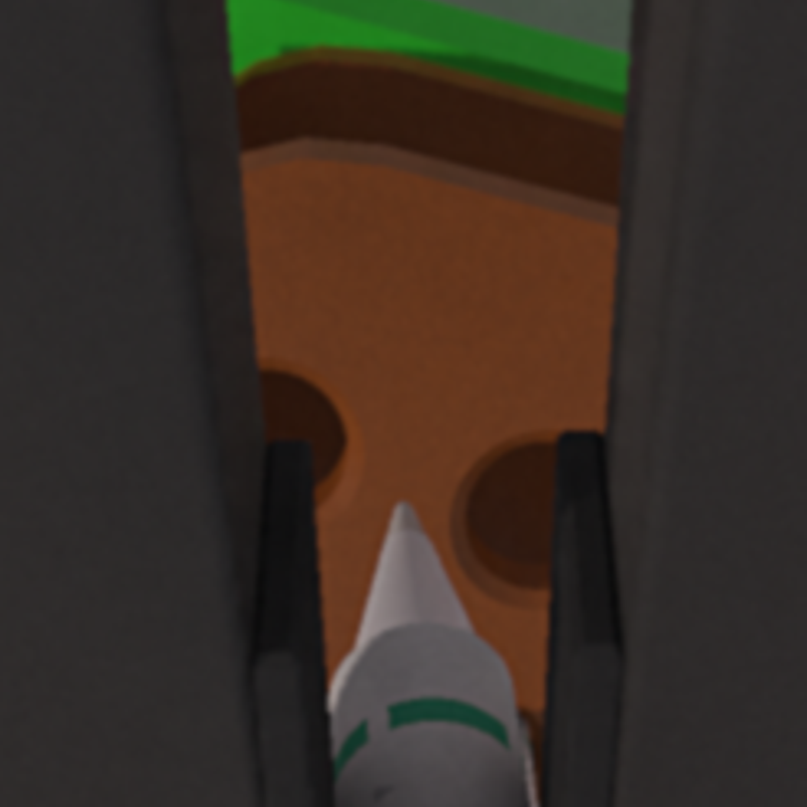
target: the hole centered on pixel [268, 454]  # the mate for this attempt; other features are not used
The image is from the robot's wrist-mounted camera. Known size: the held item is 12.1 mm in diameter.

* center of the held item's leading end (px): (403, 509)
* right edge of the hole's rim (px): (347, 459)
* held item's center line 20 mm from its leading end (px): (415, 641)
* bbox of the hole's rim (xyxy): [188, 375, 347, 529]
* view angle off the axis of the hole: 20 deg
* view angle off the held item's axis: 26 deg
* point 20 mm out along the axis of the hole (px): (253, 549)
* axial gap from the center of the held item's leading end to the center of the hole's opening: 1.31 cm
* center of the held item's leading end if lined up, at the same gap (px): (259, 514)
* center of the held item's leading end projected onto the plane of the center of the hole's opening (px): (403, 449)
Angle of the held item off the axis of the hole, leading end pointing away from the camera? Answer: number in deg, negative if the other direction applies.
-5
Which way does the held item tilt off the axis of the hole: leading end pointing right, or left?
left
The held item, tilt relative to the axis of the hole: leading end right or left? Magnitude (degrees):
3 deg left
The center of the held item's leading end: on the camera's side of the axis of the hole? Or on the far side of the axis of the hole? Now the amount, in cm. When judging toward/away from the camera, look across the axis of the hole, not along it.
0.12 cm to the camera's side
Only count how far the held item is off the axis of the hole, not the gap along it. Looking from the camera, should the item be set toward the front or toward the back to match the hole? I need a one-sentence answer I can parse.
It should be set toward the back.
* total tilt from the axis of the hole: 5 deg
